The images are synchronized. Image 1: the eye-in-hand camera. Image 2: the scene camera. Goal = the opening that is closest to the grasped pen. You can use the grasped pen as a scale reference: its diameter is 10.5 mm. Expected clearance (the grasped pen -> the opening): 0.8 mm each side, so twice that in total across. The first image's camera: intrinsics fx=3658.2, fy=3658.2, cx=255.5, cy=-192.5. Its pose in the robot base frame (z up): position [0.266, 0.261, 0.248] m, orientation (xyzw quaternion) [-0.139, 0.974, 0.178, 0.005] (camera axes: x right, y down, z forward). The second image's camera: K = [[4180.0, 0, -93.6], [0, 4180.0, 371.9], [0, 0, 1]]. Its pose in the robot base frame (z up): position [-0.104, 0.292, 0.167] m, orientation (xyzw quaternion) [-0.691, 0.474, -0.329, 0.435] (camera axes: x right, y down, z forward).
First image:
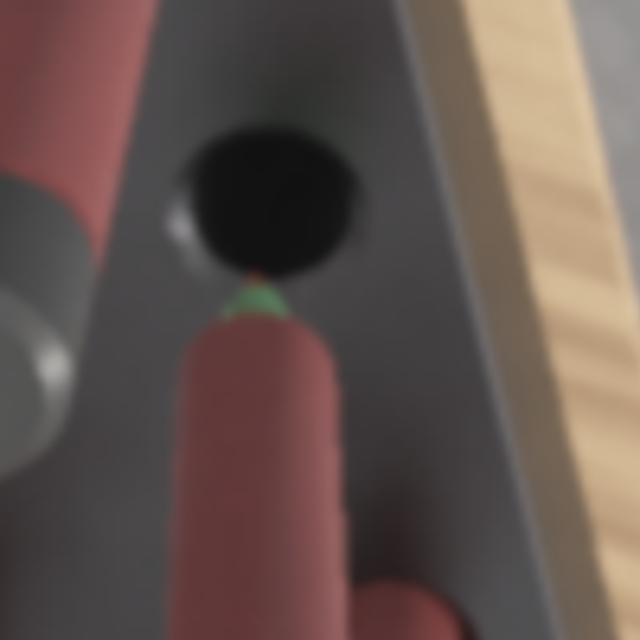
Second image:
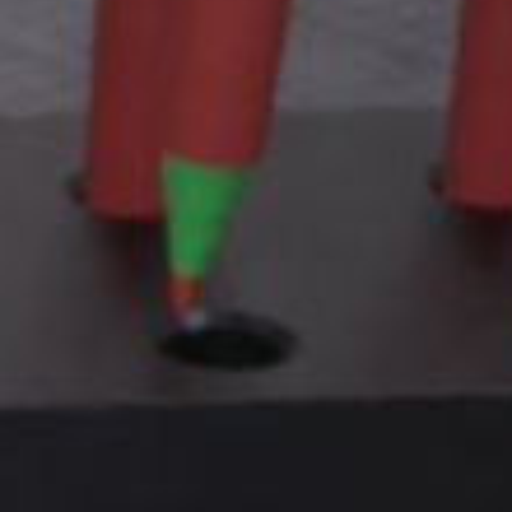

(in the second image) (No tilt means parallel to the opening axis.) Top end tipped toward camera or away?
toward
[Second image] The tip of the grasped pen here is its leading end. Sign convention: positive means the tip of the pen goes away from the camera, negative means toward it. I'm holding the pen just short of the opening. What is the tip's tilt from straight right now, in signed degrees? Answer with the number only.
3
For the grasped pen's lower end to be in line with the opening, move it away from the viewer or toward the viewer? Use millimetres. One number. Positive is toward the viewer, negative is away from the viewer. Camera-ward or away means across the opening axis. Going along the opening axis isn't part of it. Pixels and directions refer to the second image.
0.7
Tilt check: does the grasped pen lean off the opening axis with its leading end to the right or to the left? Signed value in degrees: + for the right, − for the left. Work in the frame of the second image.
-5
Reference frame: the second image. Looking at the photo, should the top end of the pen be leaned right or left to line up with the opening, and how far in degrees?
Left, 5°
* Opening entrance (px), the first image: [269, 214]
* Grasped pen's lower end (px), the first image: [256, 283]
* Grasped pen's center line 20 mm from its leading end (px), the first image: [256, 401]
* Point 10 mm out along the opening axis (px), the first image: [260, 279]
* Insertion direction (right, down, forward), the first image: [0.06, -0.35, 0.94]
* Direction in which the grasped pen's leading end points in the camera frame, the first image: [0.00, -0.27, 0.96]
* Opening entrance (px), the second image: [222, 339]
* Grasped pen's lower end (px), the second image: [181, 307]
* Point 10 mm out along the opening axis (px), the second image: [230, 241]
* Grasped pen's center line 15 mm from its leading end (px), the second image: [205, 163]
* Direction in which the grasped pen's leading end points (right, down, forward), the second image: [-0.12, 0.88, 0.46]
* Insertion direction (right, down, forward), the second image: [-0.04, 0.91, 0.40]
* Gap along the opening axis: 2.7 mm
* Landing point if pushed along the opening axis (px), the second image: [179, 333]
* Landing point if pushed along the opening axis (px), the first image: [258, 265]
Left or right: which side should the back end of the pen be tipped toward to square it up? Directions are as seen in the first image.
Left
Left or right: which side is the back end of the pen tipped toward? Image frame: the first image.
Right
